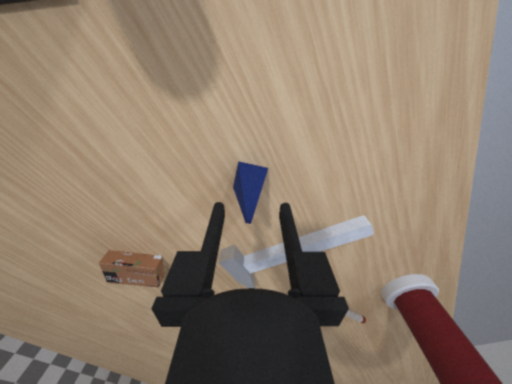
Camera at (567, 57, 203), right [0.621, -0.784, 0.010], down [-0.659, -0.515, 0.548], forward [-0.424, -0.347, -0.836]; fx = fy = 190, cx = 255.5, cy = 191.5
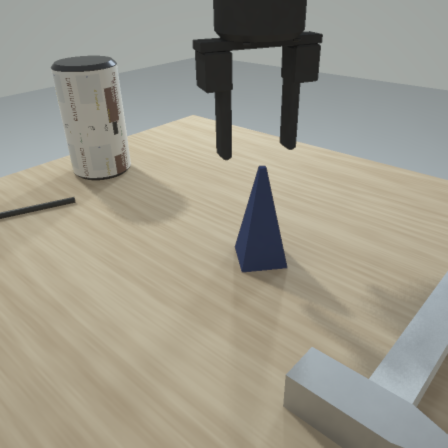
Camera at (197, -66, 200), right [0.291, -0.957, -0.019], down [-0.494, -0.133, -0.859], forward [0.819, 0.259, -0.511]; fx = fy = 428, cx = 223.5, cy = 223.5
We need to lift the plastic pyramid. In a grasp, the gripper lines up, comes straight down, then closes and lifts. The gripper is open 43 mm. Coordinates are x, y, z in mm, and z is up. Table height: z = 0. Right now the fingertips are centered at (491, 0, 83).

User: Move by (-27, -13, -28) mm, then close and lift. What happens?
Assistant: It slips out as the fingers close.

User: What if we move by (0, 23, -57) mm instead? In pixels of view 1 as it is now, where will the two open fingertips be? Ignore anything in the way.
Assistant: (213, 162) and (256, 163)

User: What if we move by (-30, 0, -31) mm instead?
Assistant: (212, 208) and (255, 209)

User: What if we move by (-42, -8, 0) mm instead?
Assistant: (206, 242) and (254, 242)

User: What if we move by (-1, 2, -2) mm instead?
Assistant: (223, 207) and (276, 207)

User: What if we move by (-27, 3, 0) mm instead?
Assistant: (204, 227) and (254, 227)

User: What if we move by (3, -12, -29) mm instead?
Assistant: (241, 194) and (286, 194)

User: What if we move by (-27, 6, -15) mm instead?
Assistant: (204, 214) and (252, 214)

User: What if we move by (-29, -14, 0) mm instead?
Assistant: (220, 237) and (268, 237)
